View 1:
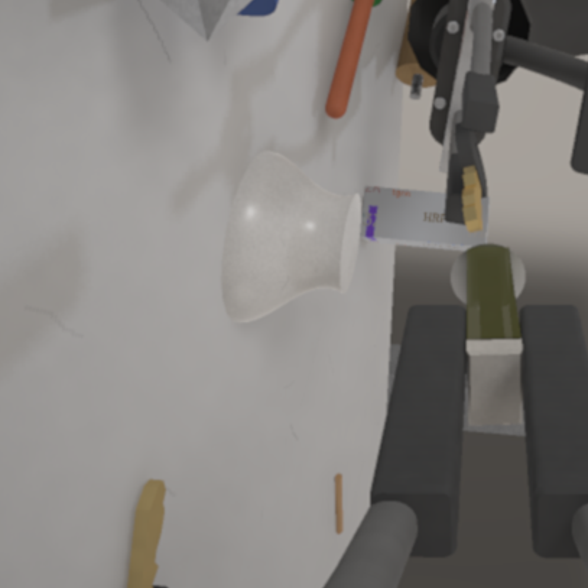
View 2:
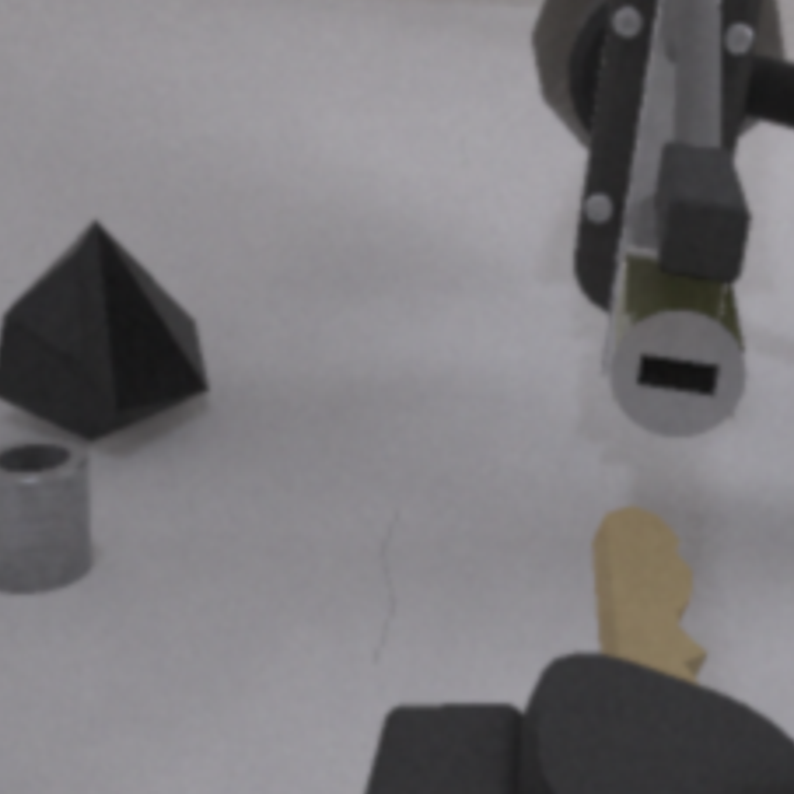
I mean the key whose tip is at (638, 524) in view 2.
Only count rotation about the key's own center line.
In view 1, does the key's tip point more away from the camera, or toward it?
Toward
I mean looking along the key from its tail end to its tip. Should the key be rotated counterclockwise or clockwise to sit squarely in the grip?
Counterclockwise
